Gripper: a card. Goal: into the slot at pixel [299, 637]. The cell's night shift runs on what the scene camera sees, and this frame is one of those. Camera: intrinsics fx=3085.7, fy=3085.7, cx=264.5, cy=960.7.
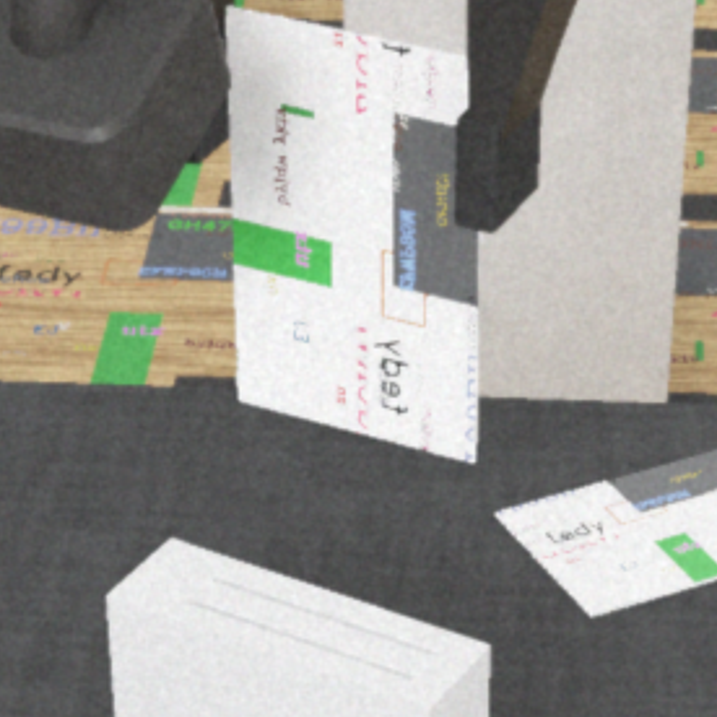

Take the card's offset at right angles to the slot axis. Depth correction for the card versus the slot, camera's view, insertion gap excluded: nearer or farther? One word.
nearer
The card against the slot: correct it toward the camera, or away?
toward the camera
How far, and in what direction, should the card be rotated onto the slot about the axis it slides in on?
4 degrees clockwise
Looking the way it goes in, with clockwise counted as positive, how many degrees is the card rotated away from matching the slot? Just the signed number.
-4
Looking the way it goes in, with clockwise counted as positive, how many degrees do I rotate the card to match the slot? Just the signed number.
+4
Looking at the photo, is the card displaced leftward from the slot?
No
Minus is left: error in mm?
12.2 mm
